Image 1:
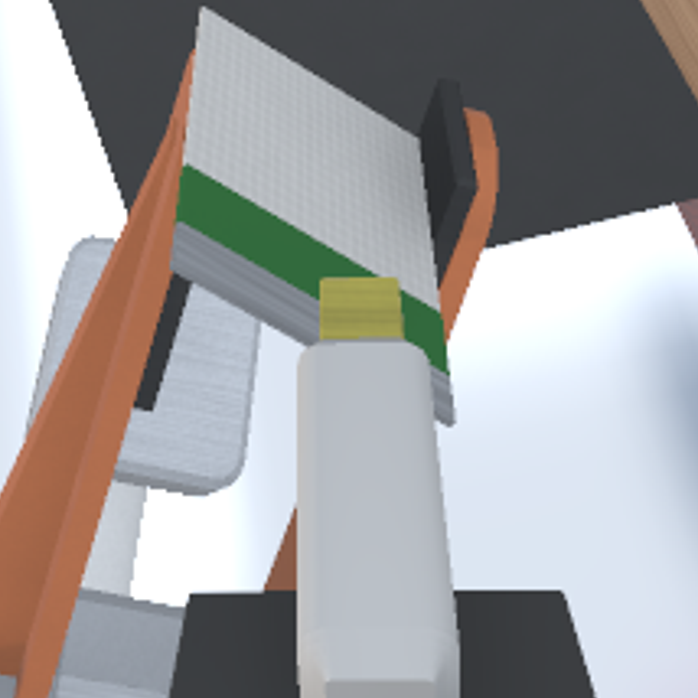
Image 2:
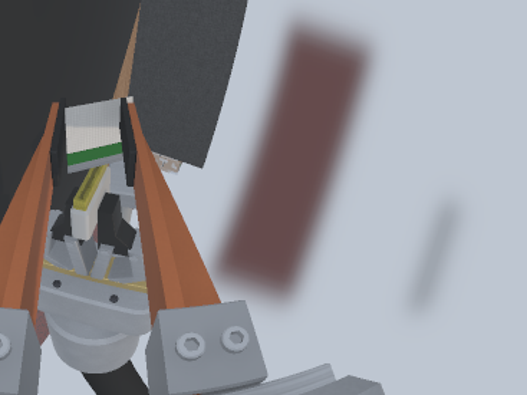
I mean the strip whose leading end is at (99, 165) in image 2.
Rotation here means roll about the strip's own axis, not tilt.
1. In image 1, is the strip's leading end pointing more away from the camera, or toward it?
Toward

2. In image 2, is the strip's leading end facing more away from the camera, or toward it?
Away

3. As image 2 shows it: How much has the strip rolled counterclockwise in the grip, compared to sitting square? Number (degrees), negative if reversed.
22
